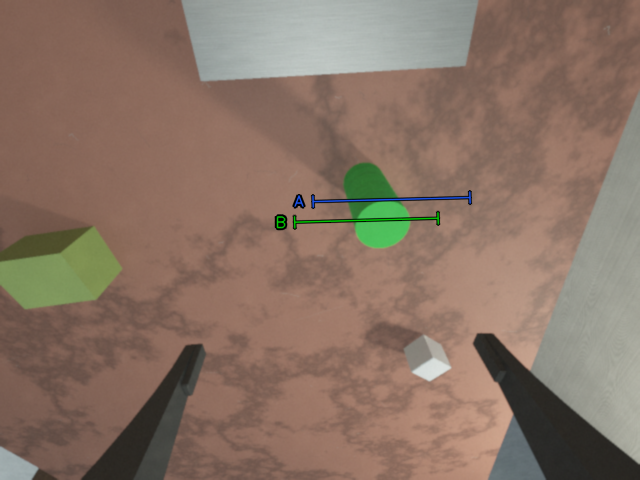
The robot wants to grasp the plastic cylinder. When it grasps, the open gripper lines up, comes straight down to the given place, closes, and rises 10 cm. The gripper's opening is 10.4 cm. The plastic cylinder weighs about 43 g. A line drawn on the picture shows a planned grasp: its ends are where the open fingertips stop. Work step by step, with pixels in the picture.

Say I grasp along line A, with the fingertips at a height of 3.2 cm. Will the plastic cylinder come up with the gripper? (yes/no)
Open fingertips: (313, 201) and (469, 197)
Way in: clear.
The fingers overlap it by 3.3 cm from their tips.
Width at the pads: 2.9 cm
Once gripped, the pads press on it head-on.
Weight: about 43 g
Center of mass: (371, 200), 0.0 cm horizontally from the middle of where it's gripped
The pads can hold that.
Answer: yes
